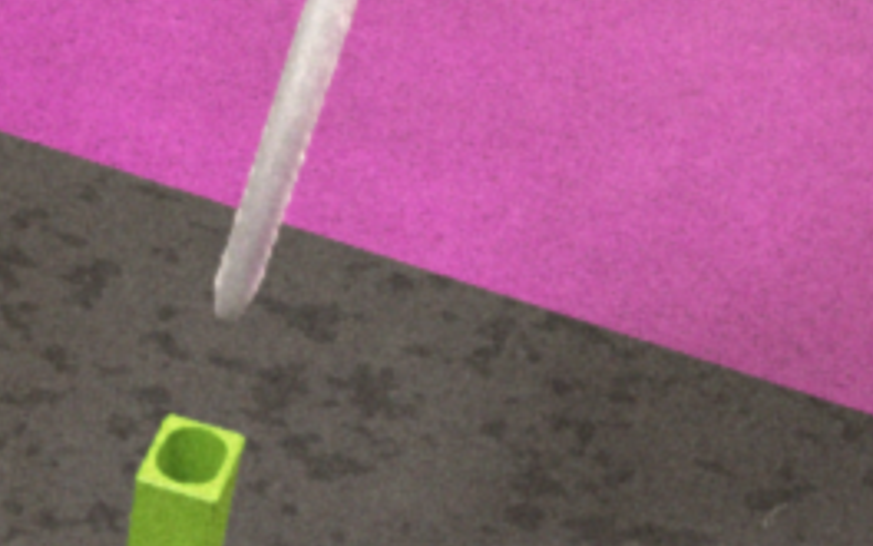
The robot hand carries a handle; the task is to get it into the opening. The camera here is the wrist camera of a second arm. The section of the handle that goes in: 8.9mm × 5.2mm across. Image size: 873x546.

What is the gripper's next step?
Tilt the handle's top 7° to the left and 3° nearer to the camera, pivoting on its bottom. Move the handle 1.6 mm to the left and 1.6 mm nearer to the camera. Then push it straight in.
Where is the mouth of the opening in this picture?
[191, 455]
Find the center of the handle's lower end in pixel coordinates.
[228, 309]
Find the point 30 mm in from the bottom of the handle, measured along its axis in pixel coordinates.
[299, 99]
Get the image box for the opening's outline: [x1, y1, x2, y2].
[155, 426, 227, 485]
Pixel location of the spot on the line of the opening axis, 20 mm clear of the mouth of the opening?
[210, 342]
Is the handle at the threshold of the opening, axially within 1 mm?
no
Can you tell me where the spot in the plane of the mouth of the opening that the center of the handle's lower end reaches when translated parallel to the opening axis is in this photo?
[203, 450]
